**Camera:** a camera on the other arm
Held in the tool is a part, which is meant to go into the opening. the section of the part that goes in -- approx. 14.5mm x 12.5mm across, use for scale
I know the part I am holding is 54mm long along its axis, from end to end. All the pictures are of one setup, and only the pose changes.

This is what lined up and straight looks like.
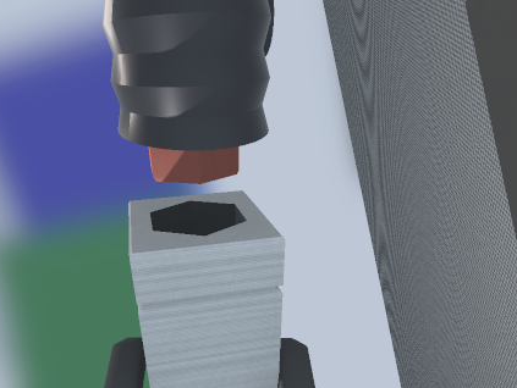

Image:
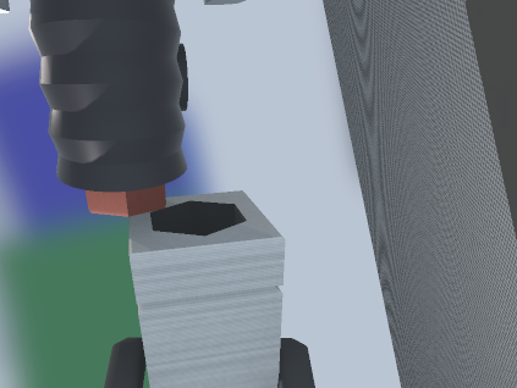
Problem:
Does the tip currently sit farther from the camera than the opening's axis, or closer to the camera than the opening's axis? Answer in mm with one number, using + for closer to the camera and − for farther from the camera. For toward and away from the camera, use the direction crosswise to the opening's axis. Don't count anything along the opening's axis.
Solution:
-7.3

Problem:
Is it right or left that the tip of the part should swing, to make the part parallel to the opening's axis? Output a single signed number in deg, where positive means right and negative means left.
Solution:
2

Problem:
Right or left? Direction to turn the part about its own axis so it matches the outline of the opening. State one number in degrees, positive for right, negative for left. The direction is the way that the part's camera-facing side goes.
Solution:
0

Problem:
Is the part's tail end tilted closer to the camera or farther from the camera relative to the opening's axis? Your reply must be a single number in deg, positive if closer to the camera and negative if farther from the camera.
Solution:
-2

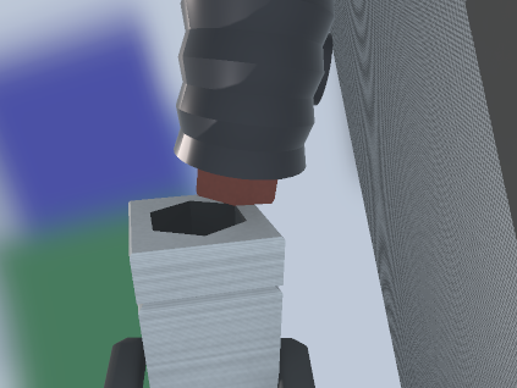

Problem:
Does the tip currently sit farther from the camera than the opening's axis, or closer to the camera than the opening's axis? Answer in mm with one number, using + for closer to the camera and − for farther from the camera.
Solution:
-4.1

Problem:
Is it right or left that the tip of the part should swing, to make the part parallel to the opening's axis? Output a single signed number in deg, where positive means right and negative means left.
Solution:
8

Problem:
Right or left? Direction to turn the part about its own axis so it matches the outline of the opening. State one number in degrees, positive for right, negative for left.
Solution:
12

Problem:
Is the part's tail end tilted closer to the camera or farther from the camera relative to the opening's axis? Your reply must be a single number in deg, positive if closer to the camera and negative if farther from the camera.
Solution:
-2

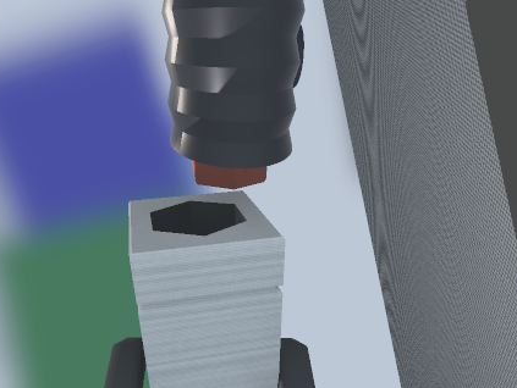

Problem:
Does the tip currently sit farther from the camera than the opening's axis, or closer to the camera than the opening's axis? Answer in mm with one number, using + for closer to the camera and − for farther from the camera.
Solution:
-12.2

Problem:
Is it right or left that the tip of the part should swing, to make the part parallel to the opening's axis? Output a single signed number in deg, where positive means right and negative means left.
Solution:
2

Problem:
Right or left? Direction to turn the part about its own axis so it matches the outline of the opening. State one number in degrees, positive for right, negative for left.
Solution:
5

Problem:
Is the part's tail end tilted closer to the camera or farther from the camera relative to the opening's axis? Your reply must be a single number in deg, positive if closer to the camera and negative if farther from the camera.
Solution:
2

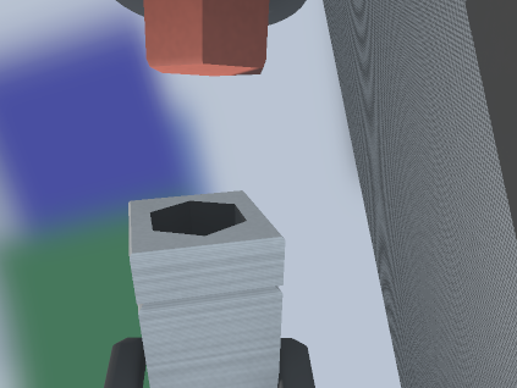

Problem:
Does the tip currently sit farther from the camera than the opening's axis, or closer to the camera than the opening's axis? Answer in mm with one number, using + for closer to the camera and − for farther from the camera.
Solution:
10.8

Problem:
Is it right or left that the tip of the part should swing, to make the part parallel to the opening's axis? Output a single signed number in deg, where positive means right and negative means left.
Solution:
3

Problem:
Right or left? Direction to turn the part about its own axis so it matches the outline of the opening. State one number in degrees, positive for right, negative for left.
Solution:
15

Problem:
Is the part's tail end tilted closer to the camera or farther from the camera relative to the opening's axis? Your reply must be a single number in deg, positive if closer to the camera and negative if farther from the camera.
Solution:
-7
